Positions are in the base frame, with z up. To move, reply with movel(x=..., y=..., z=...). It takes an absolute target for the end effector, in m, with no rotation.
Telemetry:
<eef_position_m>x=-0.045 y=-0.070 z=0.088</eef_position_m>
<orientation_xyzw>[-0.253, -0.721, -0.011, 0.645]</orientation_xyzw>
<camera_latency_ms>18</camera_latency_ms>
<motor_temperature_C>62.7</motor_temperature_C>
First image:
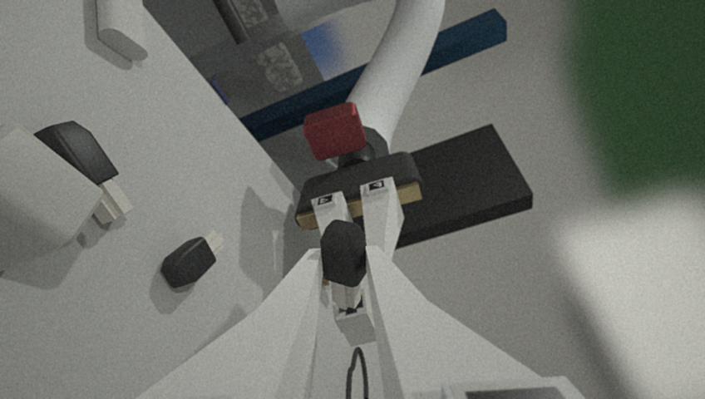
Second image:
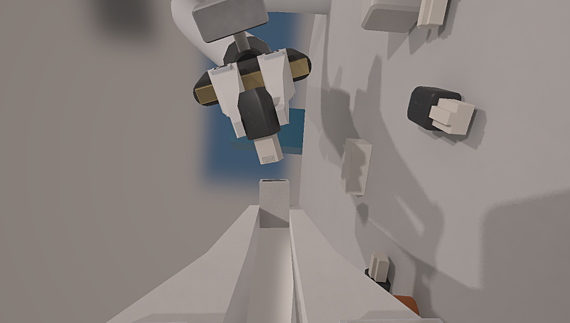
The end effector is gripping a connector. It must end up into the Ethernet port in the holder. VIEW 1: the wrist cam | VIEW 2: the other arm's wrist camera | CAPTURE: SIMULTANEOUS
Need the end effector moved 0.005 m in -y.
movel(x=-0.045, y=-0.075, z=0.088)
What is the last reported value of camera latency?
18 ms
